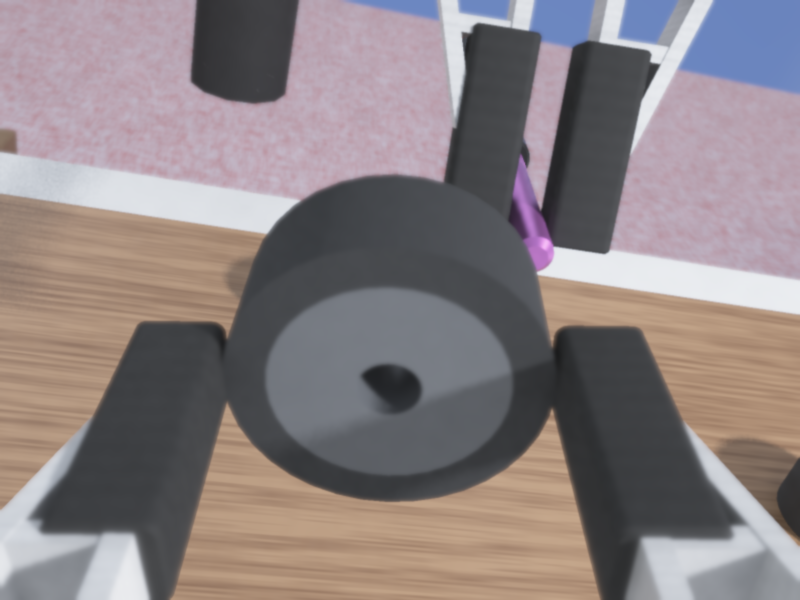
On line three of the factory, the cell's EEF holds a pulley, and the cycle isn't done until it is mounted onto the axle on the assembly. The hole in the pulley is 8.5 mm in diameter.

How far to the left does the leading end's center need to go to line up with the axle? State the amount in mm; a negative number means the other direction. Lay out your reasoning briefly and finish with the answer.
Leading end at (394, 302), axle at (534, 258)
Gap along the axis ≈ 14.6 mm
Pushed straight on, it lands at (394, 253)
Its miss has a component of 138.1 px to the left
Scale that way ≈ 6.25 px/mm
Offset = 138.1 / 6.25 = 22.1 mm
Answer: -22.1
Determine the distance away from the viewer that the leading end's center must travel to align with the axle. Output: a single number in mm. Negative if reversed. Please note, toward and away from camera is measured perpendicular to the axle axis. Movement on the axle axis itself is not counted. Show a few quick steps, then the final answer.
Leading end at (394, 302), axle at (534, 258)
Gap along the axis ≈ 14.6 mm
Pushed straight on, it lands at (394, 253)
Its miss has a component of 25.5 px toward the viewer
Scale that way ≈ 5.42 px/mm
Offset = 25.5 / 5.42 = 4.7 mm
Answer: +4.7
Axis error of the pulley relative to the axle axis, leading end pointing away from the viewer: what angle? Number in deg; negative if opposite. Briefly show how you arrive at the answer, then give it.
If it were straight, the pulley would be seen about 33° from end-on
It's seen about 35° from end-on
Its tail end leans 35 - 33 = 2° away from the viewer, so its leading end points toward the viewer
Answer: -2
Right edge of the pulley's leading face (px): (538, 284)
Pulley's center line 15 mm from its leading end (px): (390, 369)
